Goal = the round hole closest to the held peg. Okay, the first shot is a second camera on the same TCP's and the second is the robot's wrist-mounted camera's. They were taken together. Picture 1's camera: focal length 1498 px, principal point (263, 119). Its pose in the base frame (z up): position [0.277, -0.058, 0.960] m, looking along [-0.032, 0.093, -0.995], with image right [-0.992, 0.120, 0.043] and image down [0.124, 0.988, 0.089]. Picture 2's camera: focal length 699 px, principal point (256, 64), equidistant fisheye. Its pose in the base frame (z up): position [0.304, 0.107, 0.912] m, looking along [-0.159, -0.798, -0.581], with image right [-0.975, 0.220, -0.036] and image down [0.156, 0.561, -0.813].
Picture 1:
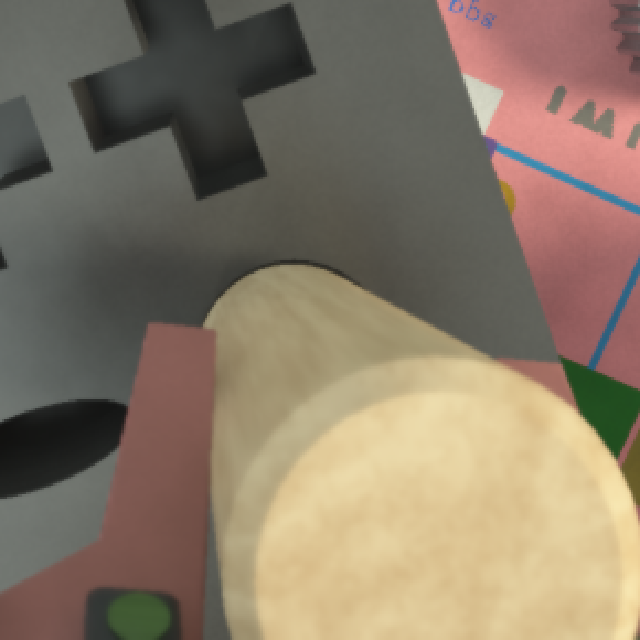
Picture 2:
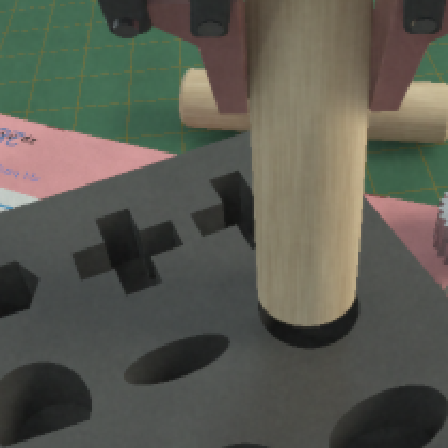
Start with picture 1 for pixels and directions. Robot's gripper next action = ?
Swing the held peg's back end 8° toward the bottom of the picture, pivoting on its tip. Shift the held peg 0.6 mm to the right and 0.9 mm toward the bottom of the picture. Then push it straight in.
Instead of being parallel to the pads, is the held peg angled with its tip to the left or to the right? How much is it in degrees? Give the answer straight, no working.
0°
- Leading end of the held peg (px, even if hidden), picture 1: (291, 359)
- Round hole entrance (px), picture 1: (293, 356)
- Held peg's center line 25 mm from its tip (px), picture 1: (306, 381)
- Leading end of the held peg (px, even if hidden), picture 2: (306, 294)
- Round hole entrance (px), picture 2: (309, 306)
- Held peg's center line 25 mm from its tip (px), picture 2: (307, 228)
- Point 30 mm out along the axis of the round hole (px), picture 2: (311, 239)
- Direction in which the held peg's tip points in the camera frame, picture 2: [0.03, 0.88, 0.47]
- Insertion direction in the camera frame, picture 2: [0.04, 0.81, 0.58]
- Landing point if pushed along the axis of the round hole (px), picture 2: (306, 303)
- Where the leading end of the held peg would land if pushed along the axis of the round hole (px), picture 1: (289, 351)
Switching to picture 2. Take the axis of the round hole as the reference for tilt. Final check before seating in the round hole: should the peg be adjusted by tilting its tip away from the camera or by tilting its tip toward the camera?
It should be adjusted by tilting its tip 8° away from the camera.
